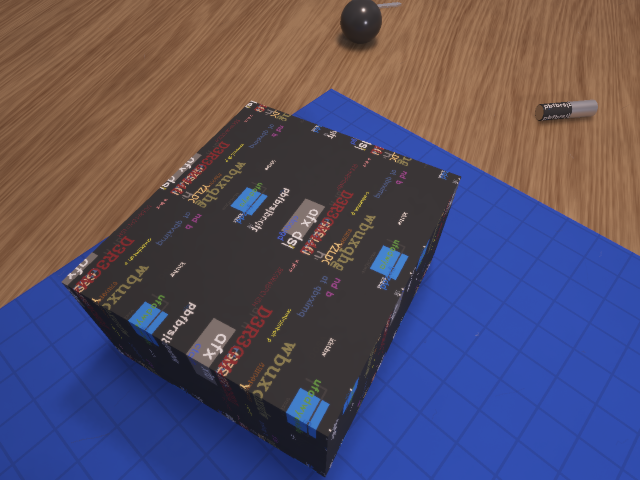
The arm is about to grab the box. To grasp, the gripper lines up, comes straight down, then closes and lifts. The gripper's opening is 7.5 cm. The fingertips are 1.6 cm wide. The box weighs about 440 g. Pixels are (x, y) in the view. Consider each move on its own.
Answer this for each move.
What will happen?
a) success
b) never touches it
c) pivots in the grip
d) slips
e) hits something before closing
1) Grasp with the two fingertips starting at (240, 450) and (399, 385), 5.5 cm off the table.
d
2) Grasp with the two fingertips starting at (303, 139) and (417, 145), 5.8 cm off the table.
e
